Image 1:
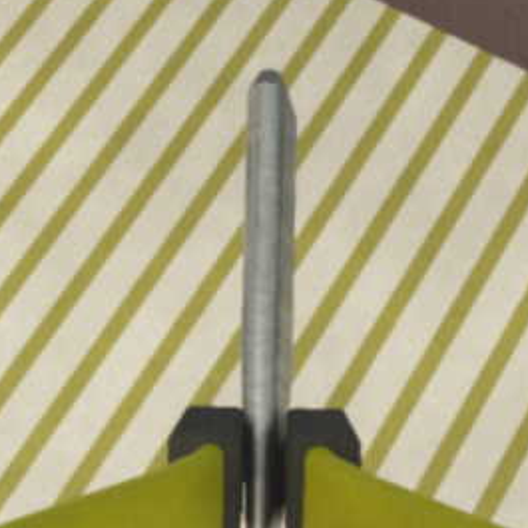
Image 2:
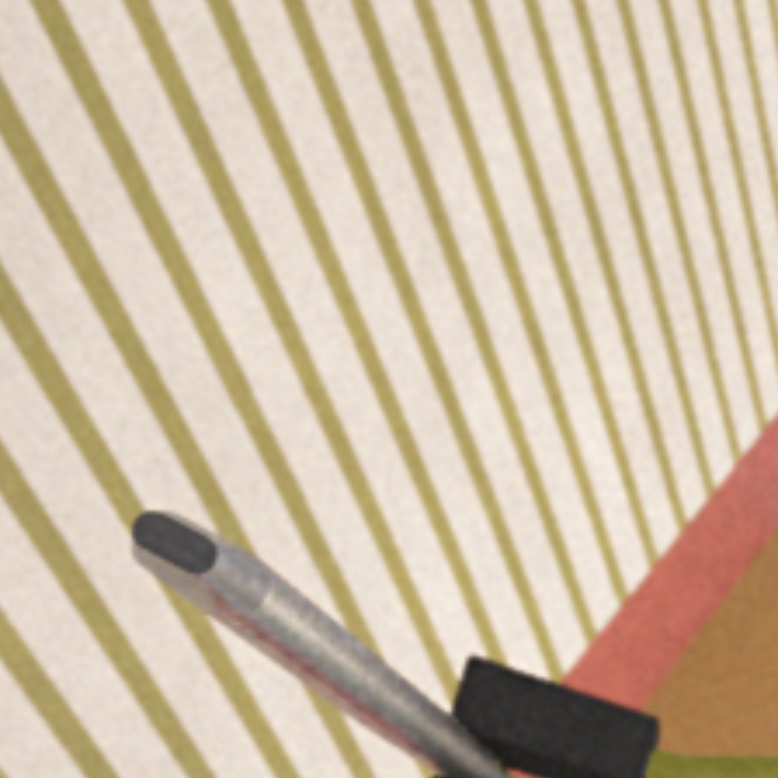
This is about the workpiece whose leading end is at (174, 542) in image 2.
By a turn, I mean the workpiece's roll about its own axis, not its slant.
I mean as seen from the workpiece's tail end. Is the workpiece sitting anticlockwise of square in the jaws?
Yes
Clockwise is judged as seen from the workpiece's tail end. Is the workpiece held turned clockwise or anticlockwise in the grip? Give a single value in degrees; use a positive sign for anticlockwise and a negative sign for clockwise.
14
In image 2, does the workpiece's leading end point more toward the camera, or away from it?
Toward
